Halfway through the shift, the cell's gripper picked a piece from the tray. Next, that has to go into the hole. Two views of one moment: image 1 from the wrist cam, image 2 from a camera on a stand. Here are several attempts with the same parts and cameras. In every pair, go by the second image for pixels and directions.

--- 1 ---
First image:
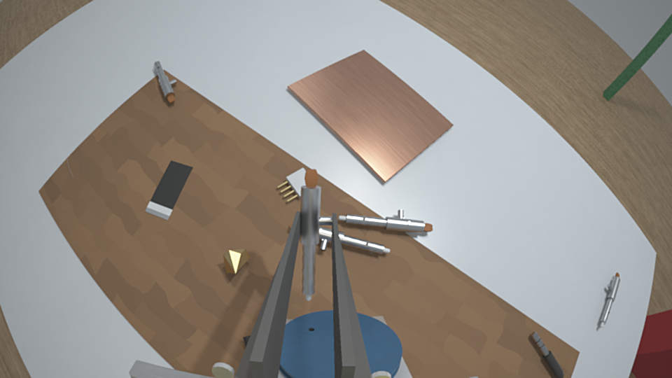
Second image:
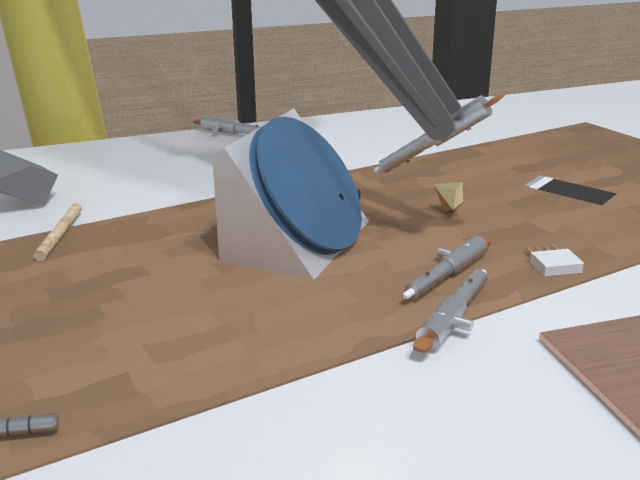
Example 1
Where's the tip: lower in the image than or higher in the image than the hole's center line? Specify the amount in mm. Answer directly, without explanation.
2.4 mm higher

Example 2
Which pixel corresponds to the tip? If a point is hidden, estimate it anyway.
[375, 171]

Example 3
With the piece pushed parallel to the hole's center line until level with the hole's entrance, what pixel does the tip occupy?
[341, 192]

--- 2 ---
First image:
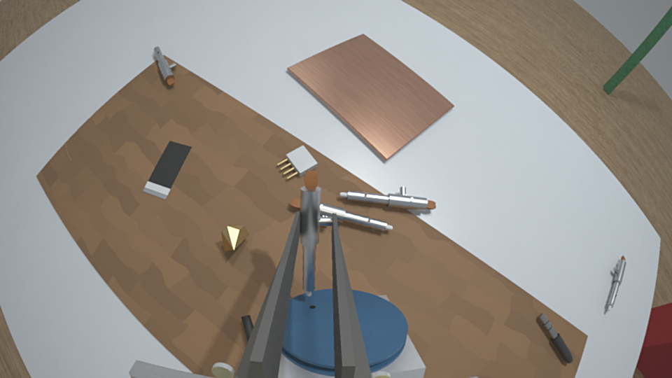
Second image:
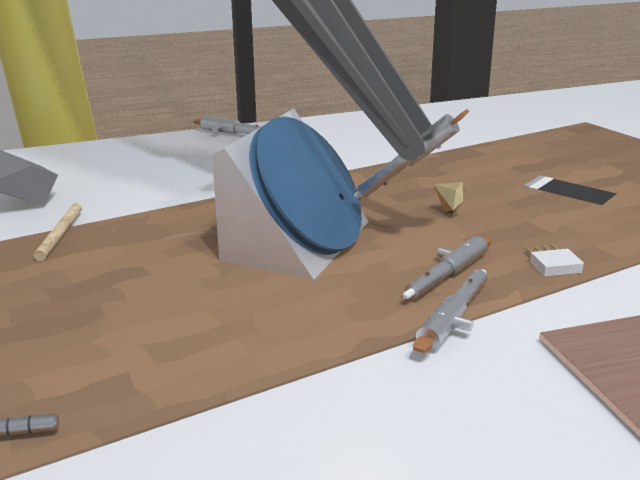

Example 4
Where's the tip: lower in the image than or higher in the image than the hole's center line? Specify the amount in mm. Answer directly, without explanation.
4.1 mm lower

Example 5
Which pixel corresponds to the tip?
[355, 196]

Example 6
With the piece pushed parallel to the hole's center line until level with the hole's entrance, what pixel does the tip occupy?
[347, 201]

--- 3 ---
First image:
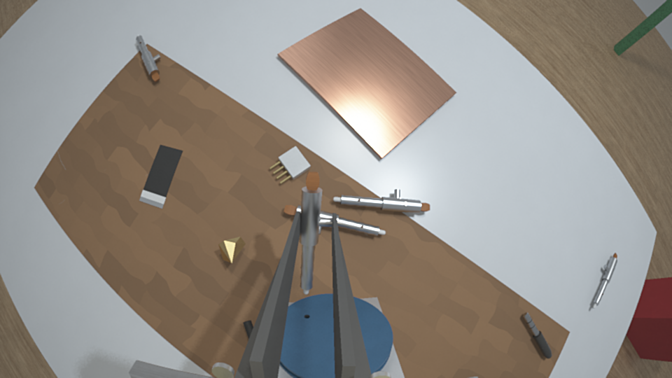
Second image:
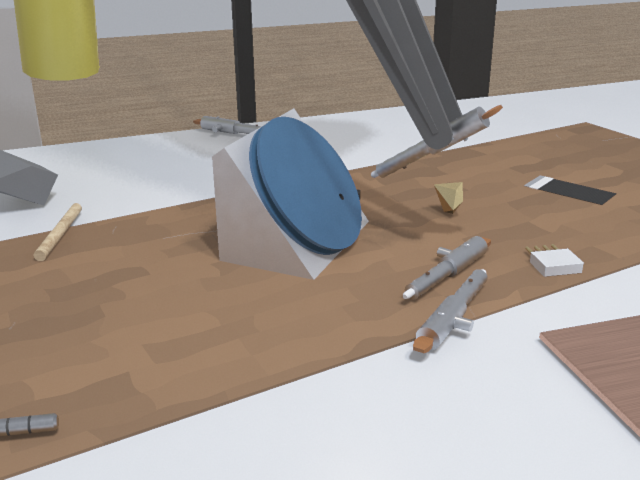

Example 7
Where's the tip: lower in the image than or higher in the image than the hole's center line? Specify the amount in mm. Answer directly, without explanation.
1.3 mm higher

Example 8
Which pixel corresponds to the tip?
[372, 175]

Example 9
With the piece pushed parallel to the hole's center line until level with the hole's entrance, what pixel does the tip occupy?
[340, 194]

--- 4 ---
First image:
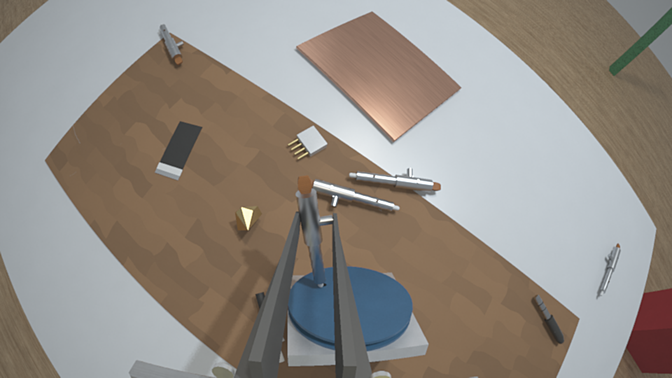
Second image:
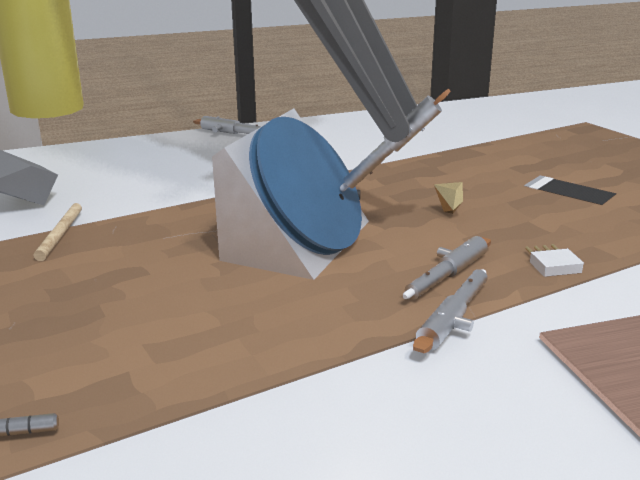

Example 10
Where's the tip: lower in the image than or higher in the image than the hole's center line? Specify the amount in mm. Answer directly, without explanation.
3.4 mm higher

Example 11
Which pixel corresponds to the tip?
[341, 189]

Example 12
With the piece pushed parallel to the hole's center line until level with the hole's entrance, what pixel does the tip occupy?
[339, 190]

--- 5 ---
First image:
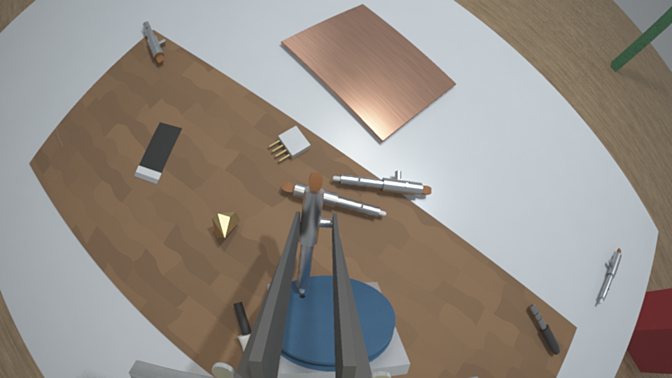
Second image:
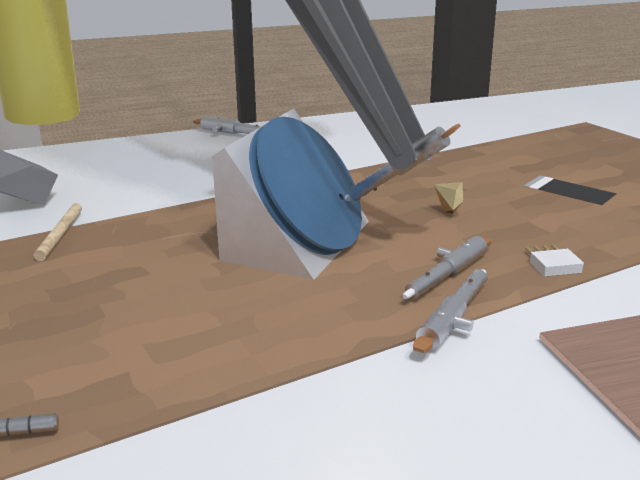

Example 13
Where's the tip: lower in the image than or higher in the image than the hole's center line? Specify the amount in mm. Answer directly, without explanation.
2.5 mm lower

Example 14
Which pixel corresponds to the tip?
[346, 199]

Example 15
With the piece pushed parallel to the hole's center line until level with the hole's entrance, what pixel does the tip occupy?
[344, 200]

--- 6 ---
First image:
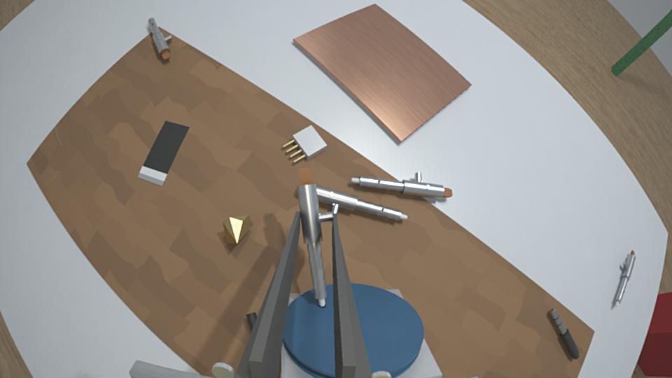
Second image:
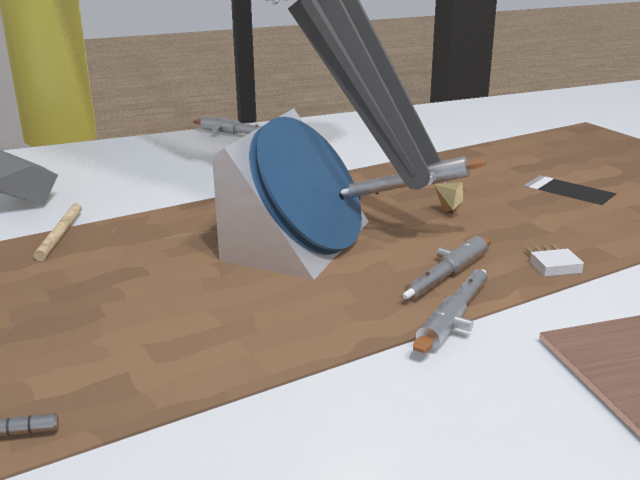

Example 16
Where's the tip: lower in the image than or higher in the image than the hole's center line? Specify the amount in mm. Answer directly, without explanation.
1.7 mm higher

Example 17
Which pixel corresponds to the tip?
[341, 192]

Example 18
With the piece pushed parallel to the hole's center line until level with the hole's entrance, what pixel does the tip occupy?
[340, 194]
